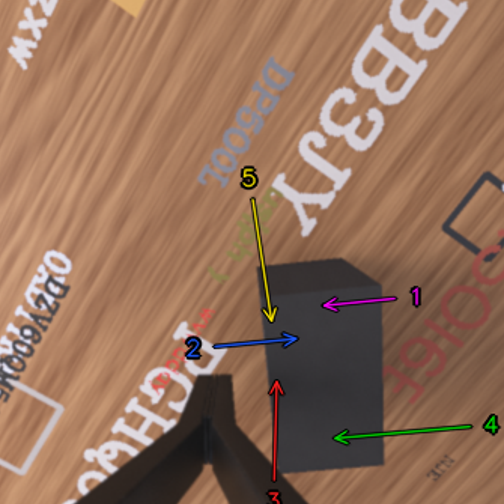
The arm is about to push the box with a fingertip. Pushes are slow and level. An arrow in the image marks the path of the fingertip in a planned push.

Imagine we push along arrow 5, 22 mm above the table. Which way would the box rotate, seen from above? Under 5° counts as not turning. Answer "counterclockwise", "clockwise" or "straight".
counterclockwise
